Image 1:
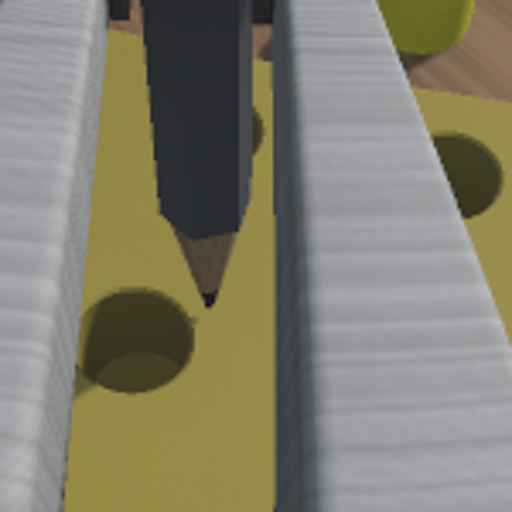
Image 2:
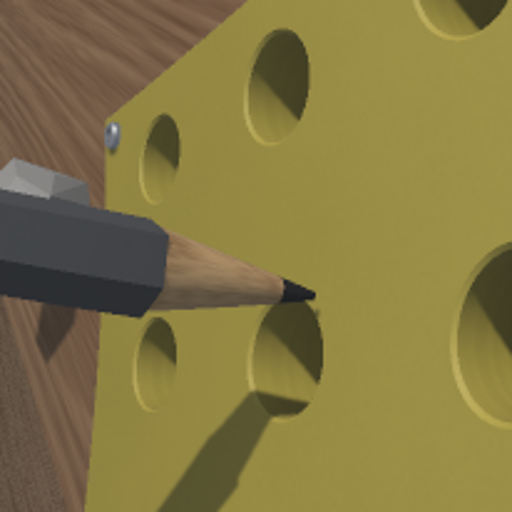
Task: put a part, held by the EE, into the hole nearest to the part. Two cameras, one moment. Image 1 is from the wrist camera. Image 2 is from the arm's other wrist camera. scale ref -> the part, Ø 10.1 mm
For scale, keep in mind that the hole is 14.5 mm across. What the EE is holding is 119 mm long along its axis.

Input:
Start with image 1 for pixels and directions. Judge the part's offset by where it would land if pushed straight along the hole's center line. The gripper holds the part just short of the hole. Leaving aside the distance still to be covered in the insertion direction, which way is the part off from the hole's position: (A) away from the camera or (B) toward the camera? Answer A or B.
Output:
A
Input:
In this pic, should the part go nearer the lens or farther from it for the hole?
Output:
Nearer
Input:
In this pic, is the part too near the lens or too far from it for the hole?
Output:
Too far
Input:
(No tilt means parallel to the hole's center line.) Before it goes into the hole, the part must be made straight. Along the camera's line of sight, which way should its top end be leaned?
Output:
Toward the camera
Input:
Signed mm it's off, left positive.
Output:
-9.8 mm
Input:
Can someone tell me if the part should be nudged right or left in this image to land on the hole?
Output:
It should be nudged left.
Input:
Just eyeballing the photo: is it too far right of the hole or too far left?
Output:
It's too far right.
